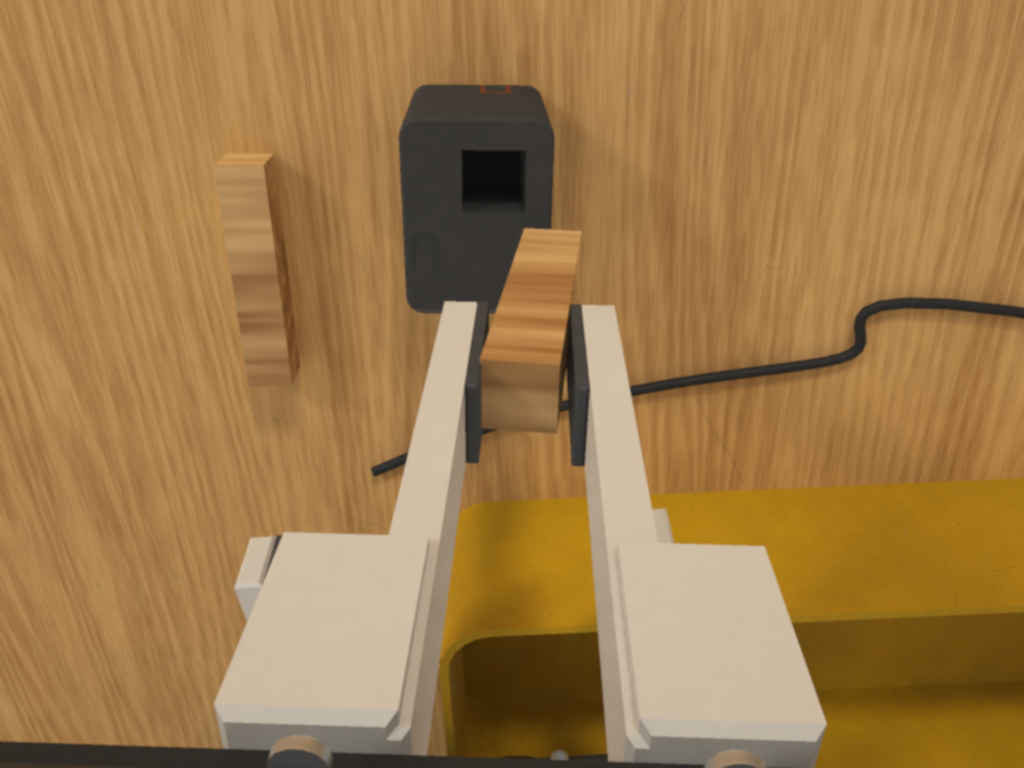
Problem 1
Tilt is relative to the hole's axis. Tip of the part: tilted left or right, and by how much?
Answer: Right by 9°
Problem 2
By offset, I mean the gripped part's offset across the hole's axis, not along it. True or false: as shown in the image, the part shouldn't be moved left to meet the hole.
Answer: False
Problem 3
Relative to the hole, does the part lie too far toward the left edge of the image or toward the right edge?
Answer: It lies too far toward the right edge.
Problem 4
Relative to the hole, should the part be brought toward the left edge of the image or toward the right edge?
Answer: It should be brought toward the left edge.
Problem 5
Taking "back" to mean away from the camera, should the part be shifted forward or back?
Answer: forward
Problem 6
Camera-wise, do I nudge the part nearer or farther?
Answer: nearer
